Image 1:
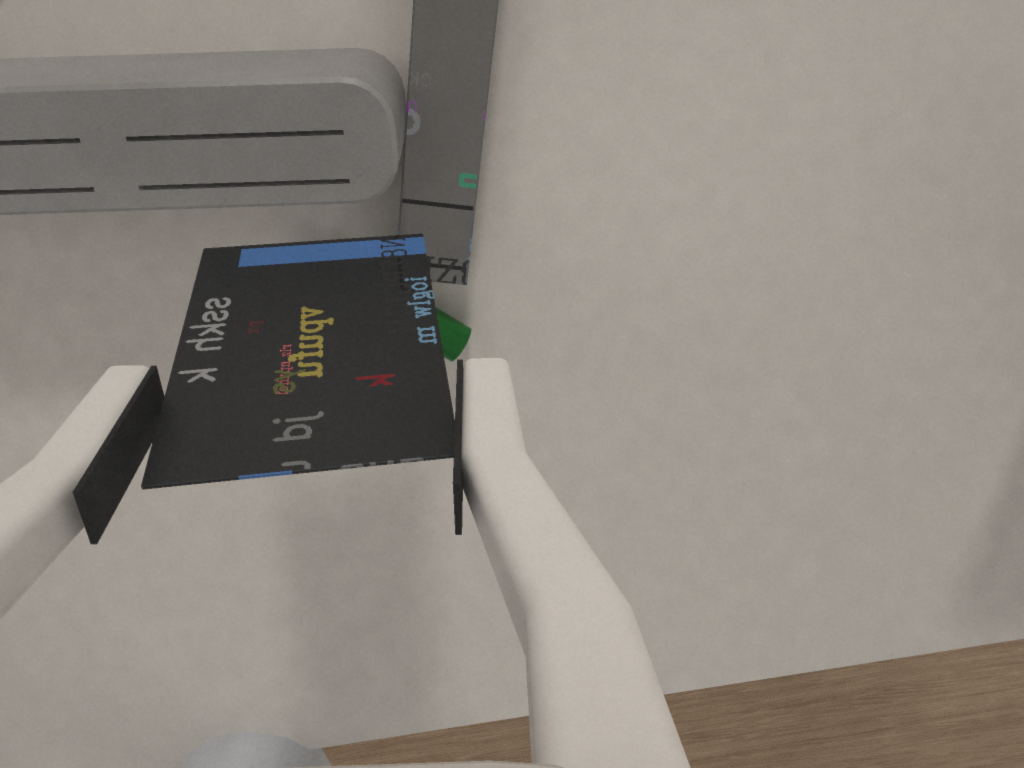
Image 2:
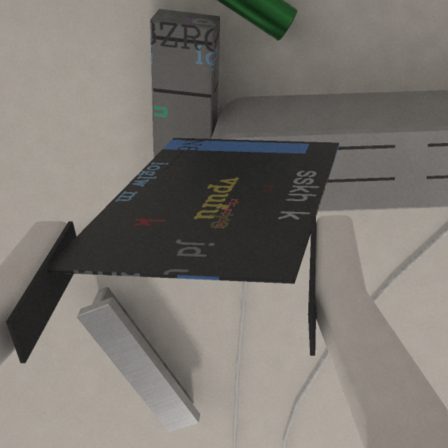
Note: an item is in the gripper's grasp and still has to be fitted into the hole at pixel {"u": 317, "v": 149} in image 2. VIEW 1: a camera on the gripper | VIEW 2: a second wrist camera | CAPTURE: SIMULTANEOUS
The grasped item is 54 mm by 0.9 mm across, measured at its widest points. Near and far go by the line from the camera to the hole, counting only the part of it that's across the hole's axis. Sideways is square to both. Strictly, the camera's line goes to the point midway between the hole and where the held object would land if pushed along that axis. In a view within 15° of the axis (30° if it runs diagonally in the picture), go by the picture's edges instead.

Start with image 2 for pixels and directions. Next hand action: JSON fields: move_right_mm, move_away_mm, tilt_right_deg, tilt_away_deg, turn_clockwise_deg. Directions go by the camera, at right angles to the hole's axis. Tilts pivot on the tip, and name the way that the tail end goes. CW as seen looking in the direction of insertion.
{"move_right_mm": 20.7, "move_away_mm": 6.9, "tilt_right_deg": 8, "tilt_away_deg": 4, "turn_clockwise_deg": -1}
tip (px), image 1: (315, 242)
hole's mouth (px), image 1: (244, 184)
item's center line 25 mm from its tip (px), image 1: (312, 292)
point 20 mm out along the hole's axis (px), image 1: (225, 212)
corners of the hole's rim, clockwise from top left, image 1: (142, 185), (345, 178), (345, 183), (143, 190)
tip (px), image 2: (255, 141)
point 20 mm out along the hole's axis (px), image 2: (316, 175)
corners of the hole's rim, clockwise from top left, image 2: (242, 150), (392, 144), (392, 148), (242, 153)
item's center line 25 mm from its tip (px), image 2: (237, 169)
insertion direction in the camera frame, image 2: [-0.04, -0.53, 0.85]
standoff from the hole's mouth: 15.0 mm
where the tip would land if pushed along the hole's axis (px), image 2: (259, 123)
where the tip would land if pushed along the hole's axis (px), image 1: (324, 220)
